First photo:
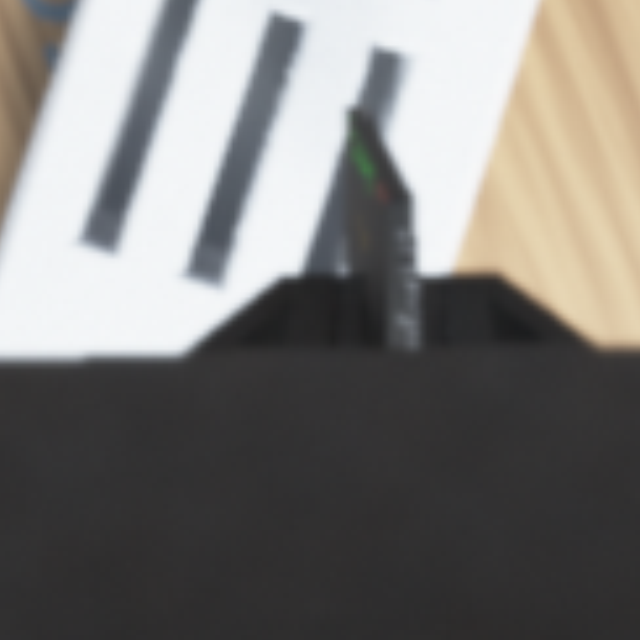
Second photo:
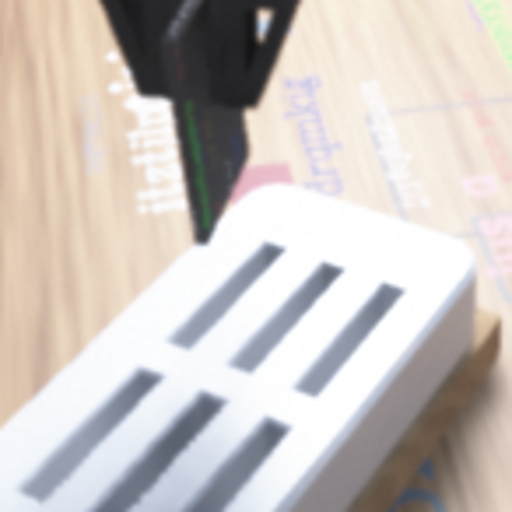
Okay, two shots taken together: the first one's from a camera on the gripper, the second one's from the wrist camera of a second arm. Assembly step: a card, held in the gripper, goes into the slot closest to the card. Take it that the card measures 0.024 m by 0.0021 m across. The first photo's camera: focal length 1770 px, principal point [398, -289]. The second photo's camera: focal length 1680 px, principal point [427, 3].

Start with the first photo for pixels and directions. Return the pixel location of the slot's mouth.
[350, 180]

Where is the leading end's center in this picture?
[356, 246]

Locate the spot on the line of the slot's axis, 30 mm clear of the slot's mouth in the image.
[351, 263]

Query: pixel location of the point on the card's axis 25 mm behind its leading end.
[392, 344]

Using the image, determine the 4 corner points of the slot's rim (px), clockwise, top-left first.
[373, 42], [412, 55], [326, 319], [287, 306]

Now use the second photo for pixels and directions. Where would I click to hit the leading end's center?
[224, 199]

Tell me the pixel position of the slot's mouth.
[228, 292]

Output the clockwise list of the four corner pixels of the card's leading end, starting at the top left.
[238, 154], [251, 154], [209, 248], [194, 247]

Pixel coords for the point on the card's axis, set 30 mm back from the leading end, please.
[194, 13]

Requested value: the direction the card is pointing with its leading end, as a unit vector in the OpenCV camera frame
[0.08, 0.89, 0.45]

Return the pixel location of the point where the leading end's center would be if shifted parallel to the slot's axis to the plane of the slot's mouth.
[229, 282]

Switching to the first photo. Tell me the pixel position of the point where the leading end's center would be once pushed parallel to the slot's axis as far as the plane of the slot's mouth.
[355, 205]

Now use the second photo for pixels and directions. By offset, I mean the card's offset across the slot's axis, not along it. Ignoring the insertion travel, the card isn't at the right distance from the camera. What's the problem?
It's too far from the camera.

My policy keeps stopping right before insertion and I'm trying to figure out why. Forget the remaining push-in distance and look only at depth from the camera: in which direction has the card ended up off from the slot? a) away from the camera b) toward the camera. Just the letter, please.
a

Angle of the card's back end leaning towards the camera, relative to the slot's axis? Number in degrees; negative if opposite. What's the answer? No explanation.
-3

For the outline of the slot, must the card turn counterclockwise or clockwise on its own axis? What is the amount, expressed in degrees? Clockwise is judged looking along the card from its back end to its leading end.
clockwise, 19 degrees

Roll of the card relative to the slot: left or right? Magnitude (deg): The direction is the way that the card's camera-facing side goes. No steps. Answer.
right, 19 degrees

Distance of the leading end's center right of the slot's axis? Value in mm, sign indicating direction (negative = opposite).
0.2

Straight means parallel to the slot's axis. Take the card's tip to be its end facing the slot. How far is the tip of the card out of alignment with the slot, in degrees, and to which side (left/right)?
5 degrees, right

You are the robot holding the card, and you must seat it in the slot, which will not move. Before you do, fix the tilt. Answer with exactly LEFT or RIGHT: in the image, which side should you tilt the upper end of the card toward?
RIGHT

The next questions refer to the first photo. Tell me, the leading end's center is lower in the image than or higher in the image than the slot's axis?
lower

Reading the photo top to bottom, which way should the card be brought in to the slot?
Toward the top

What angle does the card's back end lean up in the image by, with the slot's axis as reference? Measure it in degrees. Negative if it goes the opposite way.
-2
